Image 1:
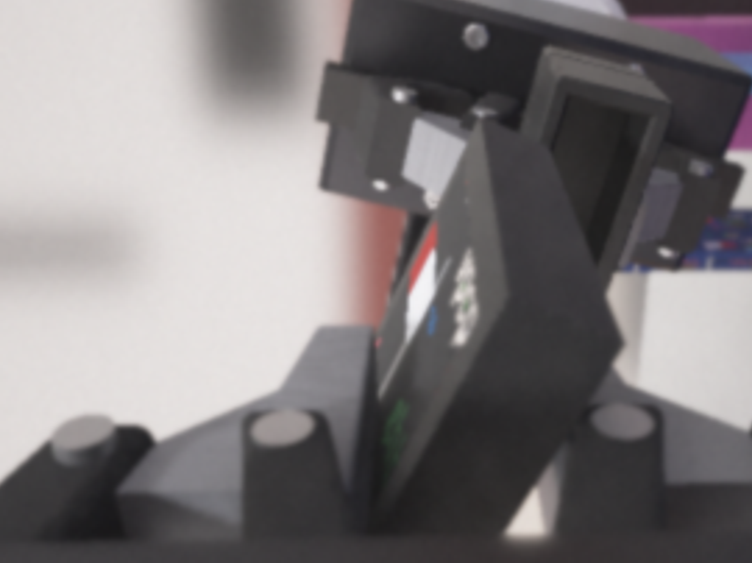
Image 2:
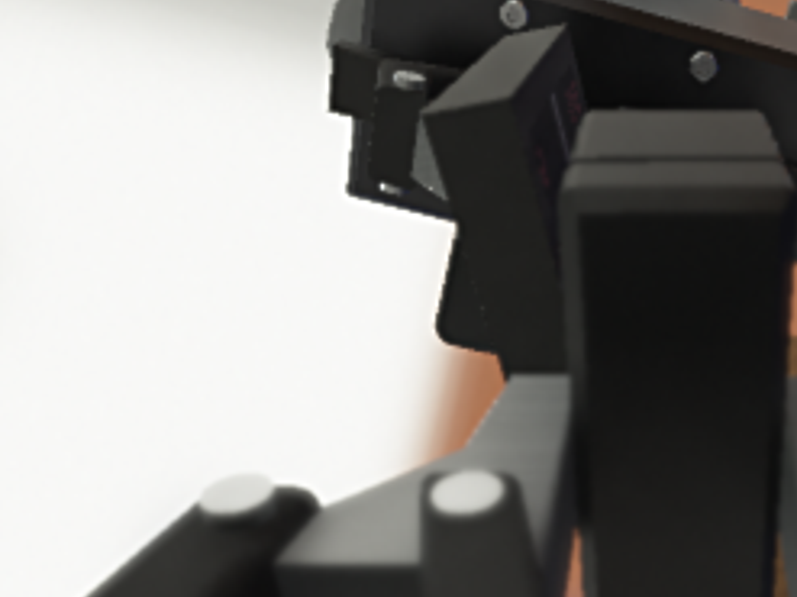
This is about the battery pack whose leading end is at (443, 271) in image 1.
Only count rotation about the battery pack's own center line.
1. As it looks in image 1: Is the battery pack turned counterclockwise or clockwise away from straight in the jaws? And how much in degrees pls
Clockwise, 26°

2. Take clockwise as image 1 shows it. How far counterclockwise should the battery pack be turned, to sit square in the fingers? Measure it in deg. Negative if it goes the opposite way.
26

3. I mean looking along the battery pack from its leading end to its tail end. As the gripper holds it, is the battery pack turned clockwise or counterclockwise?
Counterclockwise
